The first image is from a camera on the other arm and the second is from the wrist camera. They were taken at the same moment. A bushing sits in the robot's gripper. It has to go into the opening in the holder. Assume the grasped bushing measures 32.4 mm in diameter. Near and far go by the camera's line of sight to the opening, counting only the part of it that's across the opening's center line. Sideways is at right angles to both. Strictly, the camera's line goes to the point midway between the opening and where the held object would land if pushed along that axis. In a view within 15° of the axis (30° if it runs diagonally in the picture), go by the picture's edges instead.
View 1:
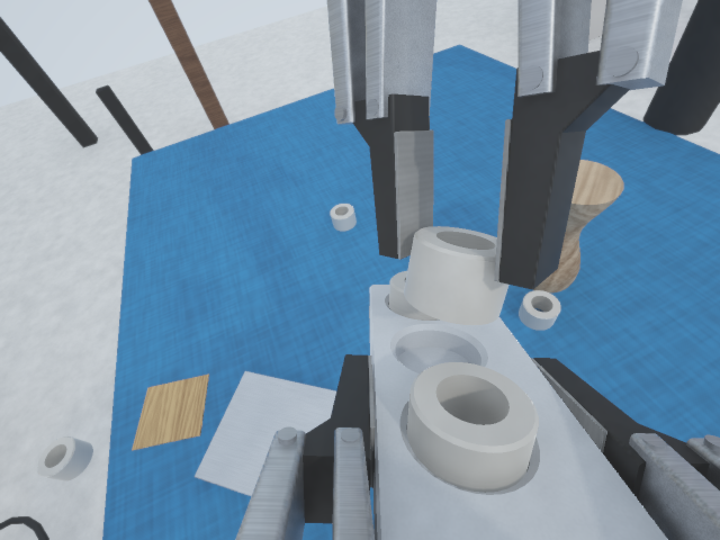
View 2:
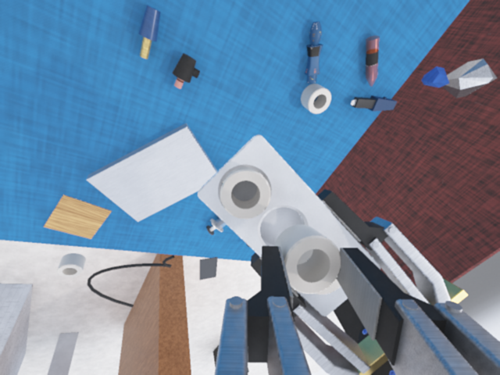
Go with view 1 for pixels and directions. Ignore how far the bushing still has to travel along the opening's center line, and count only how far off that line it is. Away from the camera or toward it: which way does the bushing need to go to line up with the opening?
away
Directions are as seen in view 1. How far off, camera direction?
5.7 mm too close to the camera.
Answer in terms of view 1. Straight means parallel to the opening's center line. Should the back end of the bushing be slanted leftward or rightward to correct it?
It should be slanted leftward.
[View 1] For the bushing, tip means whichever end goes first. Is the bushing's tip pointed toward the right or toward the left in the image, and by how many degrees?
Toward the left, 6°
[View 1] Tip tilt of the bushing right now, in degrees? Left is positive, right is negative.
+6°
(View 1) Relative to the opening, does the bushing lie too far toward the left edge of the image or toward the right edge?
It lies too far toward the right edge.
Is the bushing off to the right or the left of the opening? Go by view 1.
It's off to the right.
